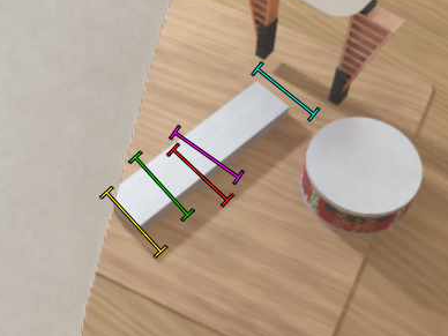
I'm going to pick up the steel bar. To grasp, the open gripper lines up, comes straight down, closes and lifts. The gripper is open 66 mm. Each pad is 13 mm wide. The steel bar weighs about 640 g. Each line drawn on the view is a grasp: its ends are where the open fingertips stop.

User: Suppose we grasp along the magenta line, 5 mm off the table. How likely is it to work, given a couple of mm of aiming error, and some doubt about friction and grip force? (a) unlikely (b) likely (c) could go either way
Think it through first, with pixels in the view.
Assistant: Open fingertips: [174, 132] and [238, 177]
Way in: clear.
The fingers overlap it by 8 mm from their tips.
Width at the pads: 38 mm
Once gripped, the pads press on it about 5° from head-on.
Weight: about 640 g
Center of mass: [201, 153], 3 mm horizontally from the middle of where it's gripped
The pads can hold that.
Answer: b
